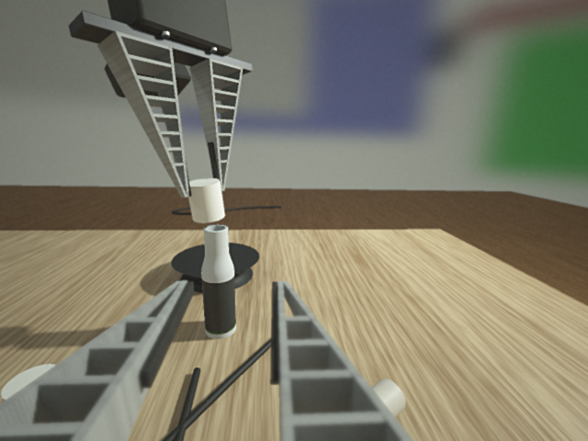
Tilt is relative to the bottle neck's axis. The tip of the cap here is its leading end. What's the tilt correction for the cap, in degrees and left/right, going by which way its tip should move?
6° left

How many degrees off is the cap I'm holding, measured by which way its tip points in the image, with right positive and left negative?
6°

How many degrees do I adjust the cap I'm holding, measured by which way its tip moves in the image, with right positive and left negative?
-6°

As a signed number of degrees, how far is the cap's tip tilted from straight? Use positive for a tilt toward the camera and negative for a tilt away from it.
-5°

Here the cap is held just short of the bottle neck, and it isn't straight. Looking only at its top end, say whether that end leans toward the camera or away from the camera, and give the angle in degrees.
Toward the camera, 5°

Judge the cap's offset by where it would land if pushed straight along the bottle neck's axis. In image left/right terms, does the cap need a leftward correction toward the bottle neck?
No
